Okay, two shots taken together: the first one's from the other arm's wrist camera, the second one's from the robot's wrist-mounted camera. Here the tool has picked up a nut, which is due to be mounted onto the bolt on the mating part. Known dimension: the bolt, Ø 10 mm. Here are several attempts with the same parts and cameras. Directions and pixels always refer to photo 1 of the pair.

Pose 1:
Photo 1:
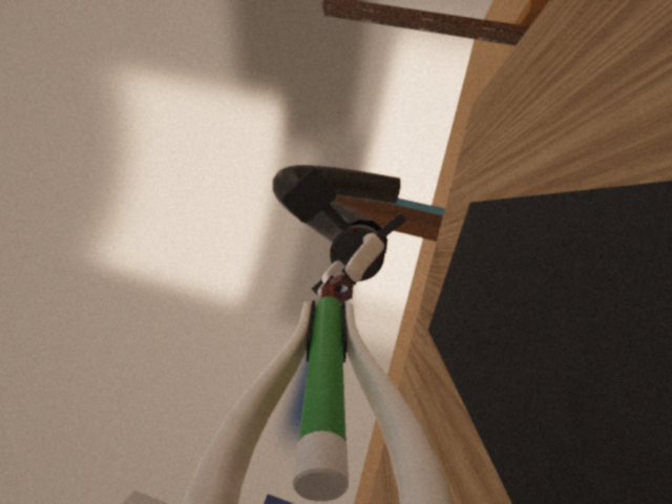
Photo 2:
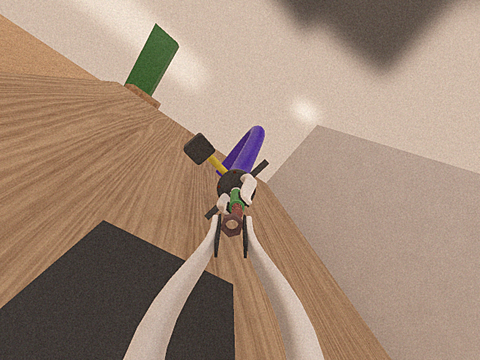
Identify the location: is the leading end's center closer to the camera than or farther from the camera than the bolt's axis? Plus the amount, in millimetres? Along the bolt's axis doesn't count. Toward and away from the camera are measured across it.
2.6 mm farther
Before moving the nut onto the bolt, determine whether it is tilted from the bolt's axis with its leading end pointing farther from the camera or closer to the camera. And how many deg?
0.0°
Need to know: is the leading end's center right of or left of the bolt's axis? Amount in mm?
7.9 mm right
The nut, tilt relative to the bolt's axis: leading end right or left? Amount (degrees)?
0.0°

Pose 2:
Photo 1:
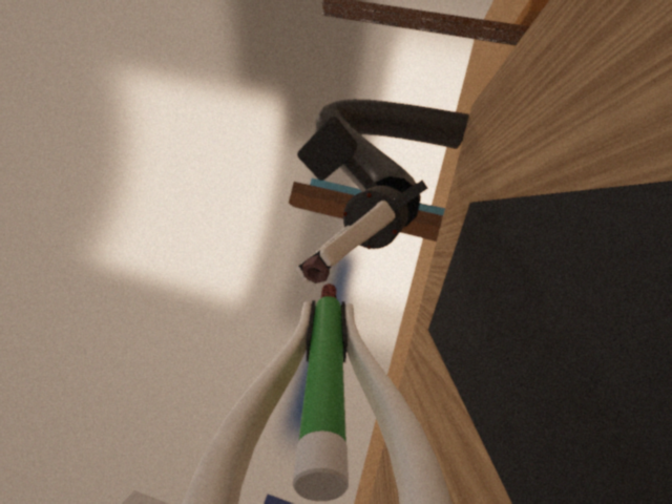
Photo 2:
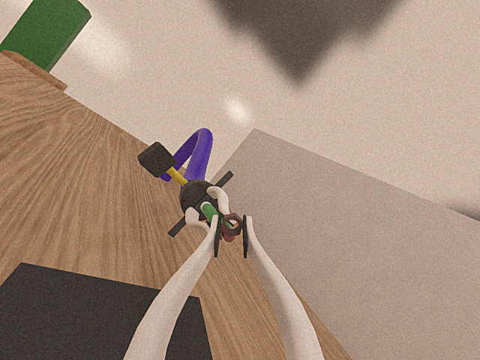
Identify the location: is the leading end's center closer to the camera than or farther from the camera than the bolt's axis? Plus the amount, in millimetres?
8.9 mm closer
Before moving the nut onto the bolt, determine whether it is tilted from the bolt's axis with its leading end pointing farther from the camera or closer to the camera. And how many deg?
16.1° farther
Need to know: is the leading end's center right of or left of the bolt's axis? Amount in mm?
10.6 mm left
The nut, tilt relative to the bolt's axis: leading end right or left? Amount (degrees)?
13.3° left
